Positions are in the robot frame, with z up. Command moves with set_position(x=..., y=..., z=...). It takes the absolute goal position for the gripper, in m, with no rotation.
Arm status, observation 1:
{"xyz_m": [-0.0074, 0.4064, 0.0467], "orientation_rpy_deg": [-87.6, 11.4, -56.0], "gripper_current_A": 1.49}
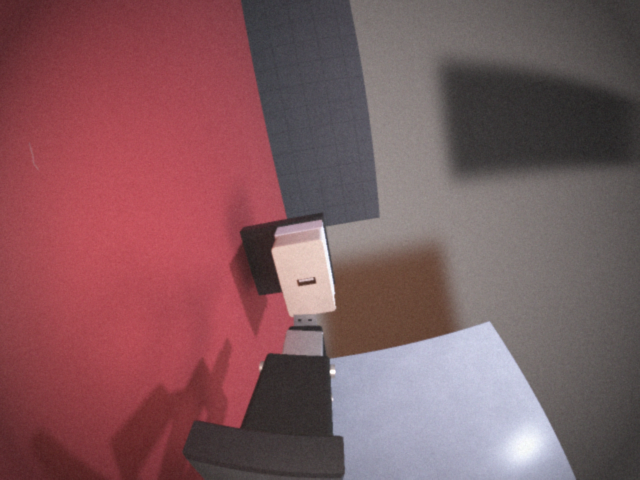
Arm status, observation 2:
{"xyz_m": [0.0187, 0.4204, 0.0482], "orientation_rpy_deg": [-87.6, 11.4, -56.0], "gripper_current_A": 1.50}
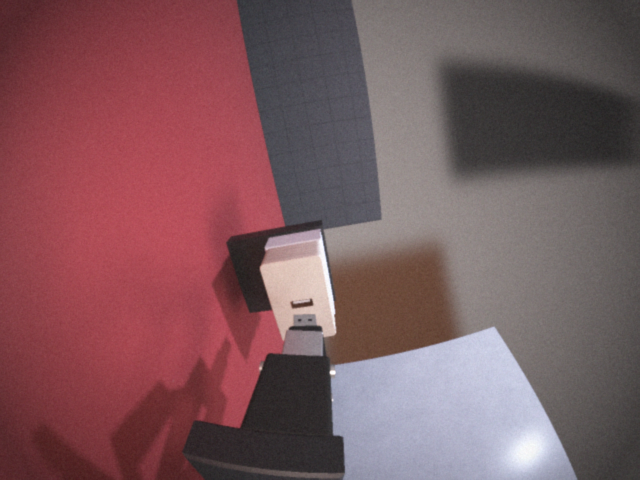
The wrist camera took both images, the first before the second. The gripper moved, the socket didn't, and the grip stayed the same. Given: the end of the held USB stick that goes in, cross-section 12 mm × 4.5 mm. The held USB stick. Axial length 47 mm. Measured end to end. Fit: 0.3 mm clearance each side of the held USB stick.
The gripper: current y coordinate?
0.4204 m
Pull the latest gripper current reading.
1.50 A
